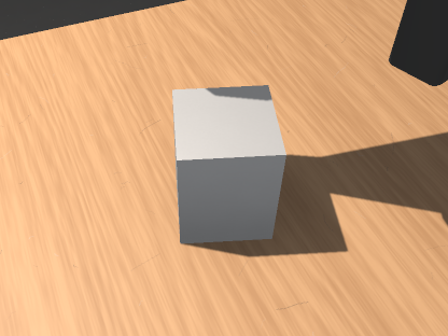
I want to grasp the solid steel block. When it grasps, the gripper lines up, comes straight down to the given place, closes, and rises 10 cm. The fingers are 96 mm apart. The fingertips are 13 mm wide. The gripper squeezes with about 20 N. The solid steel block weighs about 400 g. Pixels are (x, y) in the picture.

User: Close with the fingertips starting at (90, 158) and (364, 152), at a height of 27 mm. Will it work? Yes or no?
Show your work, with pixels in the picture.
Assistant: Way in: clear.
The fingers overlap it by 15 mm from their tips.
Width at the pads: 34 mm
Once gripped, the pads press on it head-on.
Weight: about 400 g
Center of mass: (223, 166), 1 mm horizontally from the middle of where it's gripped
The pads can hold that.
Answer: Yes
